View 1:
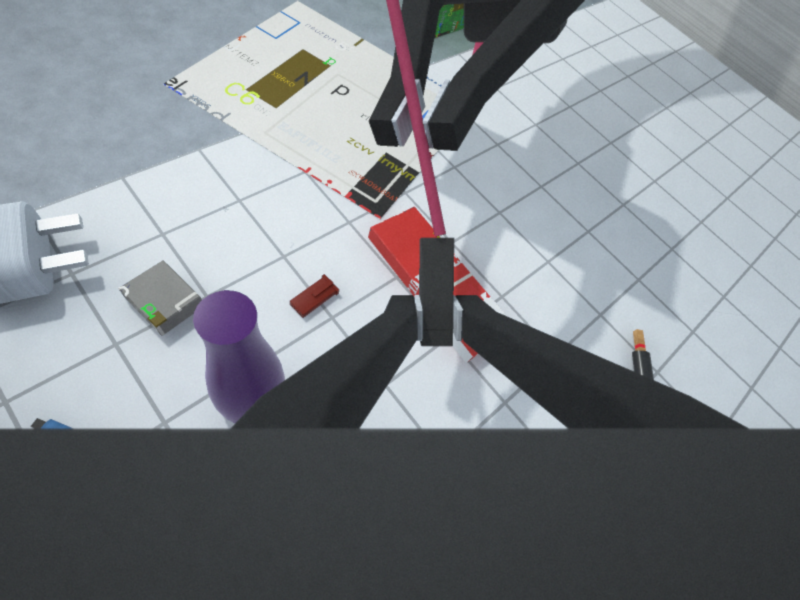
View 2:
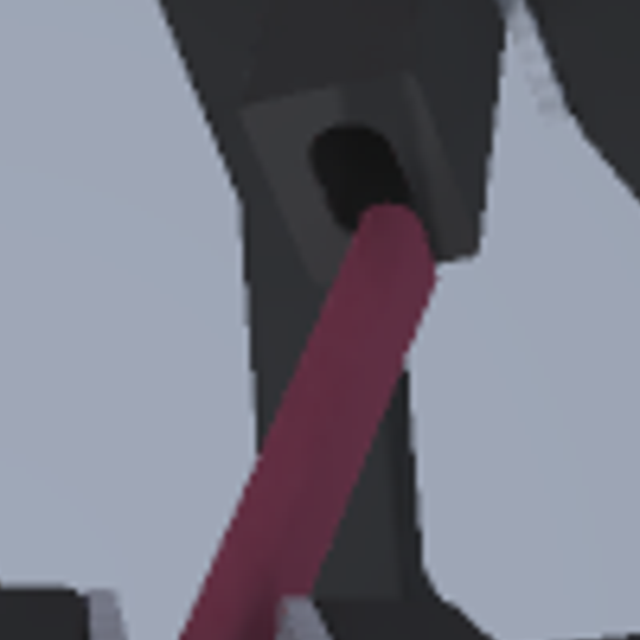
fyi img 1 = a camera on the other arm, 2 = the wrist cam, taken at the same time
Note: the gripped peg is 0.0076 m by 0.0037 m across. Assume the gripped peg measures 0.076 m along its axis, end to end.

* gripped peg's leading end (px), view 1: (440, 235)
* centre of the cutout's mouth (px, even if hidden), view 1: (436, 238)
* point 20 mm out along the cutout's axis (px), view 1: (436, 177)
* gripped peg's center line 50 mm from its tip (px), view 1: (408, 77)
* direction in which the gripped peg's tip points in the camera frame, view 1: [0.21, 0.97, 0.11]
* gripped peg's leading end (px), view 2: (400, 249)
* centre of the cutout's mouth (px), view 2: (361, 182)
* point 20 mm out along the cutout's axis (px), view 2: (322, 423)
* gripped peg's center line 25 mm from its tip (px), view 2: (266, 567)
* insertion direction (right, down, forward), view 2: [0.20, -0.76, 0.61]
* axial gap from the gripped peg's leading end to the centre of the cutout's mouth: 0.8 mm
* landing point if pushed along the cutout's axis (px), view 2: (401, 240)
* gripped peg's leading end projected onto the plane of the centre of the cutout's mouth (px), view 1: (440, 237)
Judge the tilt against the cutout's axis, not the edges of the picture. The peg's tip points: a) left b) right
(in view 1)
b
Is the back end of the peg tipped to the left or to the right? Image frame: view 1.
left
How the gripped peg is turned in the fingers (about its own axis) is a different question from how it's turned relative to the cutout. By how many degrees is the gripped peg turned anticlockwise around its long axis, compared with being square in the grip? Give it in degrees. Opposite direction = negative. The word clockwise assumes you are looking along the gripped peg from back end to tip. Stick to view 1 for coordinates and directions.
22
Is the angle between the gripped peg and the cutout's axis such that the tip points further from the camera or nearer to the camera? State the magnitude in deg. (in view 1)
further, 2 deg
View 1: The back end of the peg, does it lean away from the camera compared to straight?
No
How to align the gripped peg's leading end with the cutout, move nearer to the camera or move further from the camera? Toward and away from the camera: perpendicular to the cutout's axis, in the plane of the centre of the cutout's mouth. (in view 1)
further
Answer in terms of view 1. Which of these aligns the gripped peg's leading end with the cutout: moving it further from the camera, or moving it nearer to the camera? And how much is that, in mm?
further, 4.8 mm
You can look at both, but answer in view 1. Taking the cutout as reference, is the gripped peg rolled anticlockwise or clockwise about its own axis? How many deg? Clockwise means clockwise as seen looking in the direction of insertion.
clockwise, 5 deg
